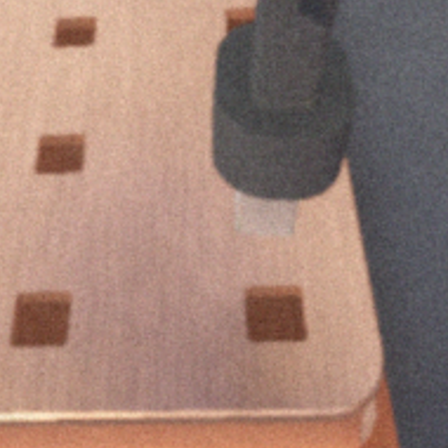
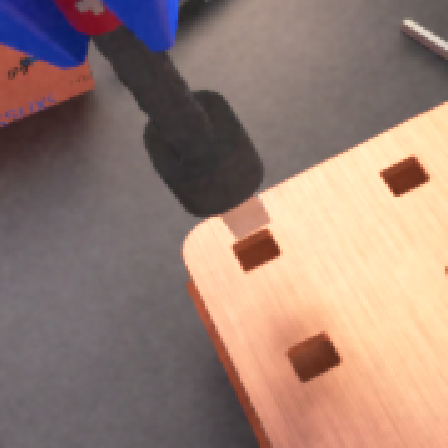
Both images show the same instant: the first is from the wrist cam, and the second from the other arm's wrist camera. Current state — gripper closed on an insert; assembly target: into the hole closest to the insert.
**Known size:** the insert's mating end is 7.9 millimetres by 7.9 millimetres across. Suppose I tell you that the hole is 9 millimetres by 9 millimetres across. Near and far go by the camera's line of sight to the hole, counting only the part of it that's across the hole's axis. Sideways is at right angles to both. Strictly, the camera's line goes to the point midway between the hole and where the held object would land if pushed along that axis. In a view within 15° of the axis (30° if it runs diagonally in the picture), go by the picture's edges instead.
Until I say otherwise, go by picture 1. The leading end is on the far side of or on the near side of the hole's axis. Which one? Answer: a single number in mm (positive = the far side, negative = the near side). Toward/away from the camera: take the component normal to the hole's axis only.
6.0
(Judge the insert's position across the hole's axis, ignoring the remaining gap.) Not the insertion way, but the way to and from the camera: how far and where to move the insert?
6.0 mm closer to the camera
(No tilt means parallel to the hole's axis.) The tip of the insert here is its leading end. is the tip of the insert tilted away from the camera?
no
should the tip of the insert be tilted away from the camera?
yes
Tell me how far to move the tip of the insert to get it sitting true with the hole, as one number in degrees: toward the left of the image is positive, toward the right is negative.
-6°
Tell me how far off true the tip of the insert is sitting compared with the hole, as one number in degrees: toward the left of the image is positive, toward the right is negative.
6°
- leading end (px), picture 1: [263, 213]
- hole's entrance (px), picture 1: [275, 312]
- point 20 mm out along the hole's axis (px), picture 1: [275, 238]
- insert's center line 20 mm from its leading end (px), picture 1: [277, 118]
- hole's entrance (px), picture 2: [256, 249]
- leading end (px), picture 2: [248, 218]
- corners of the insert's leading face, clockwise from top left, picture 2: [224, 213], [259, 194], [273, 222], [237, 241]
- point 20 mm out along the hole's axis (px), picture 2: [227, 190]
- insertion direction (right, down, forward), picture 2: [0.16, 0.61, 0.78]
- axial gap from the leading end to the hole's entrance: 16.7 mm
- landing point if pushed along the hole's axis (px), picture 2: [271, 267]
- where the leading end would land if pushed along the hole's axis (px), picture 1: [264, 275]
